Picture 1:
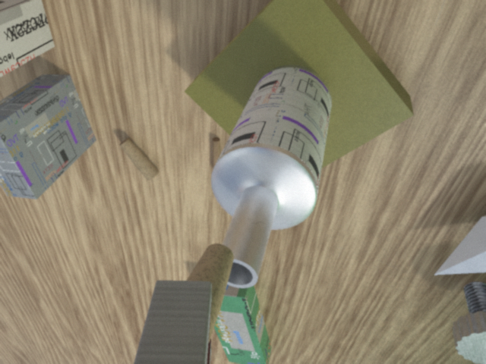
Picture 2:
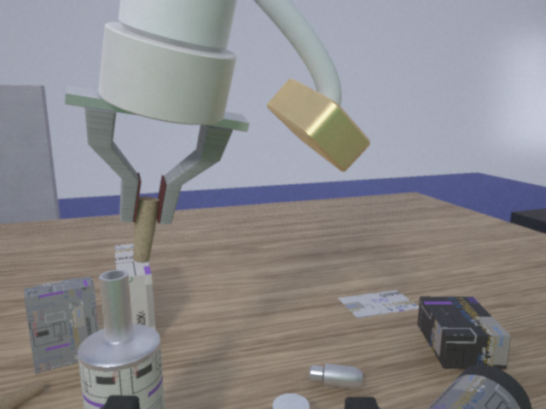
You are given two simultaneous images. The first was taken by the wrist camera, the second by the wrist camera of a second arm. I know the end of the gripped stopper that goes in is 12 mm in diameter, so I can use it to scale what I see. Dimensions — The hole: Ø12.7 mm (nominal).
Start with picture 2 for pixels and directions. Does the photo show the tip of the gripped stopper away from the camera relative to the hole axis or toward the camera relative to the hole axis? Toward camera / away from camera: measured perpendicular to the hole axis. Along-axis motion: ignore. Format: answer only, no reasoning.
away
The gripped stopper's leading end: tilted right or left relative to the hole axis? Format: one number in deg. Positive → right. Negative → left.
-9.8
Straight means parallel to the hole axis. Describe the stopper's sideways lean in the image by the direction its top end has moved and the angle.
Right, 9.8°
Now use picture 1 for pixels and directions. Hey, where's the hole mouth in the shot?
(235, 273)
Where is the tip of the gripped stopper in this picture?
(219, 255)
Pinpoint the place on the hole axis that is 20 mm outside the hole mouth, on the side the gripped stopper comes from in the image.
(217, 326)
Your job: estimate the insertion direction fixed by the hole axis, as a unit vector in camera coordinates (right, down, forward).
[0.25, -0.62, 0.74]
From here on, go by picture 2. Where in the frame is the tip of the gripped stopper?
(141, 260)
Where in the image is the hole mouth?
(113, 275)
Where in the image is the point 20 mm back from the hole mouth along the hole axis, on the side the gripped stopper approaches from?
(110, 242)
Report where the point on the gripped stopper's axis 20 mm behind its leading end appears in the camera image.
(144, 227)
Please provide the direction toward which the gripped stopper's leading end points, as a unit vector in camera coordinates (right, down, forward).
[-0.16, 0.97, 0.18]
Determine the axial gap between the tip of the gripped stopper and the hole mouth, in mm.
5.7
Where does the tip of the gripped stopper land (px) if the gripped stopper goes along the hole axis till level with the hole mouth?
(141, 269)
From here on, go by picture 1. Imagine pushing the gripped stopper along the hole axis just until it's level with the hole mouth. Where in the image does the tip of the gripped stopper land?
(224, 241)
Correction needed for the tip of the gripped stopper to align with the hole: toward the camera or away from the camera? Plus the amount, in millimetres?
14.9 mm away
